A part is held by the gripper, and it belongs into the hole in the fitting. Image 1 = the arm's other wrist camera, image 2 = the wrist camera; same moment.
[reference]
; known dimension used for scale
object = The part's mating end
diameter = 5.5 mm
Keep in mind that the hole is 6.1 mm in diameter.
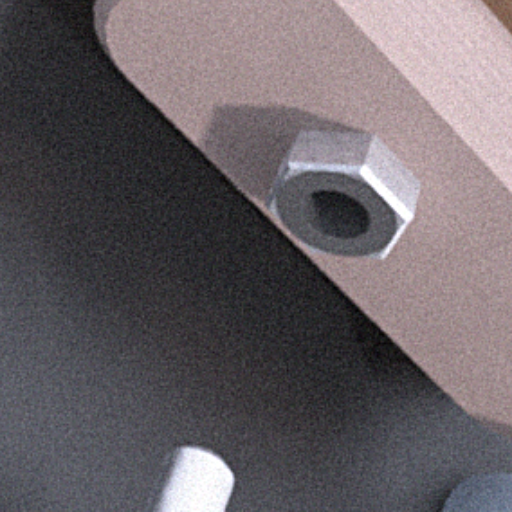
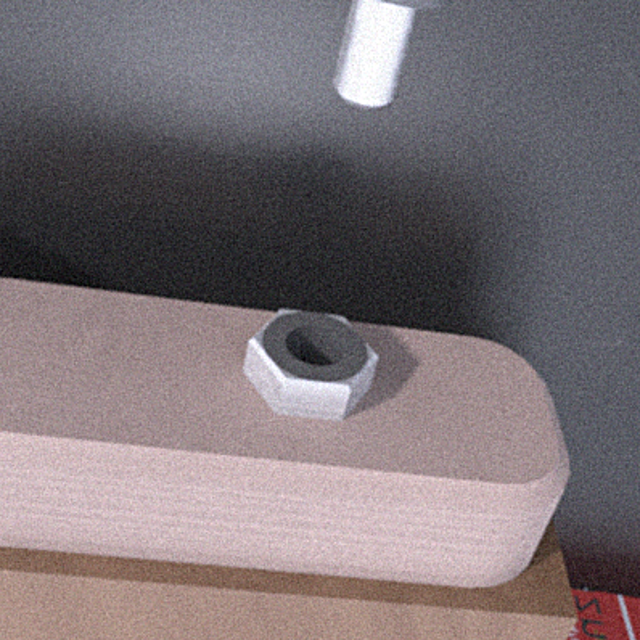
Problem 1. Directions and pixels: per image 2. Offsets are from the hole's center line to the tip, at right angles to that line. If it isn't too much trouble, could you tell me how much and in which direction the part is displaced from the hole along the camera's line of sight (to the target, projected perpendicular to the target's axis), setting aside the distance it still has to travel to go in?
6.1 mm away from the camera
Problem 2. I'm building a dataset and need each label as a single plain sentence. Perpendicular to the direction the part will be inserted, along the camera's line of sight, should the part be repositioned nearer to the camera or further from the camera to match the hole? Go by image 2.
It should be repositioned nearer to the camera.
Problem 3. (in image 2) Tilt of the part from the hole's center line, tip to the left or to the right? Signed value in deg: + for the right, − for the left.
-1
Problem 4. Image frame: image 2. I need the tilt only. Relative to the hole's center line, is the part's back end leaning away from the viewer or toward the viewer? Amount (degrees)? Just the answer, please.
0°
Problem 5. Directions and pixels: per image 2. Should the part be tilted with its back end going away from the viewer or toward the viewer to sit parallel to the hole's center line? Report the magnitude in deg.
0°
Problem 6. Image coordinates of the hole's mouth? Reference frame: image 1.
(335, 214)
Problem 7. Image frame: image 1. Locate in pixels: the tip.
(202, 461)
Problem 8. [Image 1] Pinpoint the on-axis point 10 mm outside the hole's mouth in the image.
(307, 303)
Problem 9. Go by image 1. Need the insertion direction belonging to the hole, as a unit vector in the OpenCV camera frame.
[0.37, -0.64, 0.67]
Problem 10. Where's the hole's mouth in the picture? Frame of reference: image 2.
(315, 346)
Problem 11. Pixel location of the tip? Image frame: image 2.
(361, 97)
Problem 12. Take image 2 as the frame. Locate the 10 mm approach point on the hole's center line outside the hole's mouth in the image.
(334, 264)
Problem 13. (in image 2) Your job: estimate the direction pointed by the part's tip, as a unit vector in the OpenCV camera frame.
[-0.21, 0.74, 0.64]
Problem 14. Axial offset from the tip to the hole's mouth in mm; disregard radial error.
24.0 mm
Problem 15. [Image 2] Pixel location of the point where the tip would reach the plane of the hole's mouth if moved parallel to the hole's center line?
(312, 307)
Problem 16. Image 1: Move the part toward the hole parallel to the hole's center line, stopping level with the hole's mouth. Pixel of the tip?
(282, 234)
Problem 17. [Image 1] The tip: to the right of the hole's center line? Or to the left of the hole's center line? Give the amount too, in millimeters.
Left, 3.8 mm
